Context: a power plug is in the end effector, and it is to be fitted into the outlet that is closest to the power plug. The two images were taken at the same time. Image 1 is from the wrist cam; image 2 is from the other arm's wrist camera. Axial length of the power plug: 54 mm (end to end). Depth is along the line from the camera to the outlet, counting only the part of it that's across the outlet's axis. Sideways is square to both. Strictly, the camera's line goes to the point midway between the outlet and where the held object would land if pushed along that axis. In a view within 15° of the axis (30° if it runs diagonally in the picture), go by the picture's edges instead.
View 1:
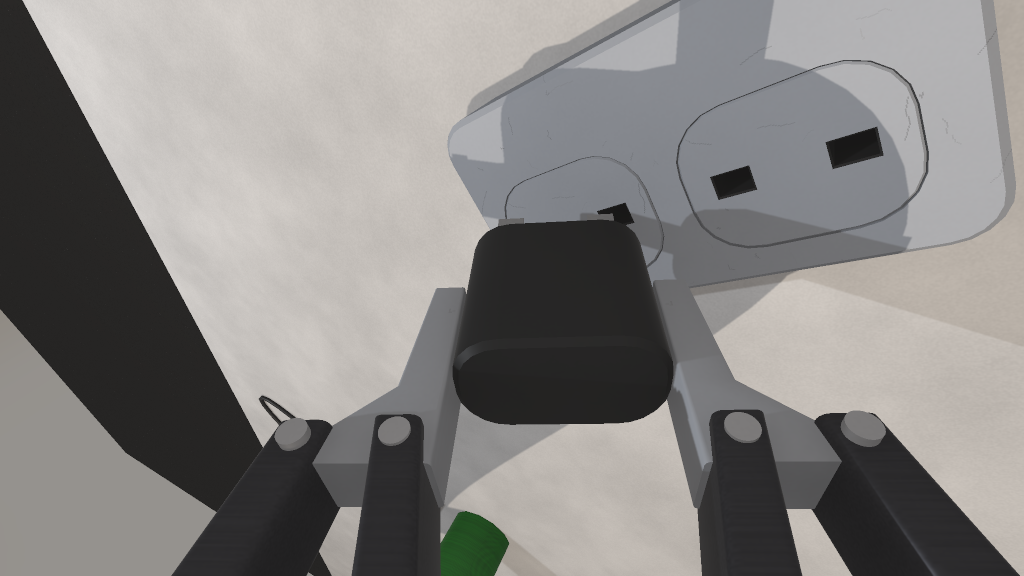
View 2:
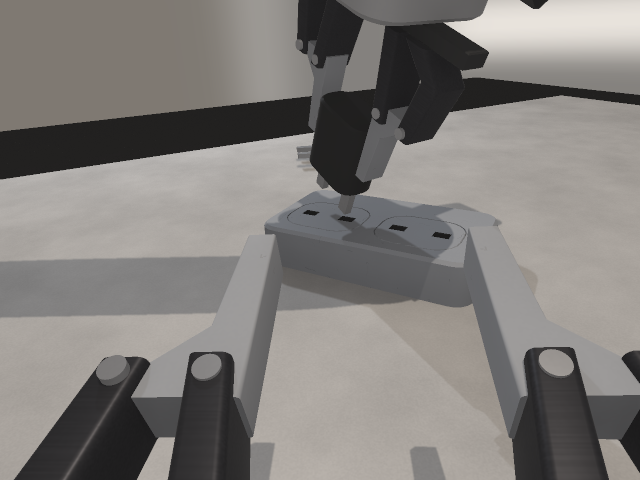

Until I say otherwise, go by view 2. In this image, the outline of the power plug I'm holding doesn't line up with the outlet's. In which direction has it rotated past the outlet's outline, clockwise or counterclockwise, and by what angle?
Clockwise, 27°.

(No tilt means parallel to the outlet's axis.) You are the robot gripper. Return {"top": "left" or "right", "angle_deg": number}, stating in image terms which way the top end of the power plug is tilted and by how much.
{"top": "right", "angle_deg": 12}

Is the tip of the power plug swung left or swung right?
It's swung left.

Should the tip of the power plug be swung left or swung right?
It should be swung right.

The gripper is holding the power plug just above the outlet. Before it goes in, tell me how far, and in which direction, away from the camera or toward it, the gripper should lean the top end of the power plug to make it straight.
21 degrees, away from the camera

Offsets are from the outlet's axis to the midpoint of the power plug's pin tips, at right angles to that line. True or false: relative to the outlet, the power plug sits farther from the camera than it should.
True

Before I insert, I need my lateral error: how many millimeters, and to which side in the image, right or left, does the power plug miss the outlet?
2.6 mm, right

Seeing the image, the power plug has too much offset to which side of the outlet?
The right
